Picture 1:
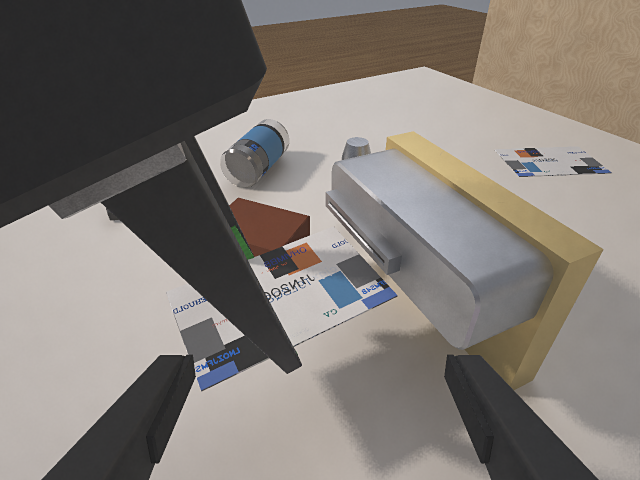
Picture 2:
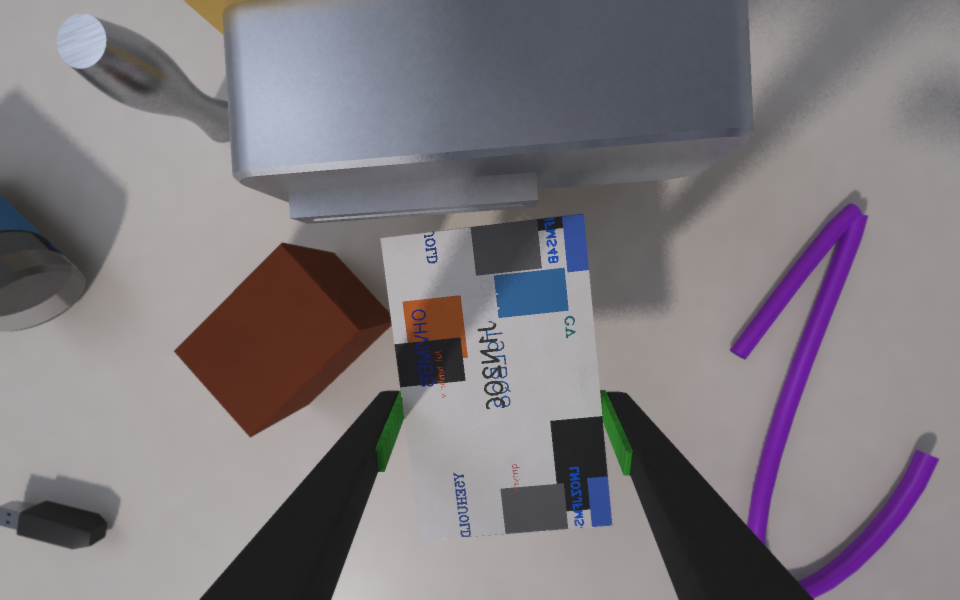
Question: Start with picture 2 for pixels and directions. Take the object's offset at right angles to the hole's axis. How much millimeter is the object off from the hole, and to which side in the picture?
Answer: 17 mm to the right
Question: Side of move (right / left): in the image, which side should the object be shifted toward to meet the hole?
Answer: Left
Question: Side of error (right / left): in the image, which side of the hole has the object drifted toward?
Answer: Right
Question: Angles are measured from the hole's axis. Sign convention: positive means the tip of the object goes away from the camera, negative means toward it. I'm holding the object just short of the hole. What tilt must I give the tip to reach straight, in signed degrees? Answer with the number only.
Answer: 4
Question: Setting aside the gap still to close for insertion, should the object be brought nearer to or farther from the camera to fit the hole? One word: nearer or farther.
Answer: nearer
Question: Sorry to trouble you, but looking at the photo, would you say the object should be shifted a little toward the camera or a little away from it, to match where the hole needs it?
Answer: toward
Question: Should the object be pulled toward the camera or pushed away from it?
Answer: pulled
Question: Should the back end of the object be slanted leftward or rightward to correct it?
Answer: It should be slanted leftward.
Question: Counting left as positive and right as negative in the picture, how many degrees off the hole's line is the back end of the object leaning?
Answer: -4°
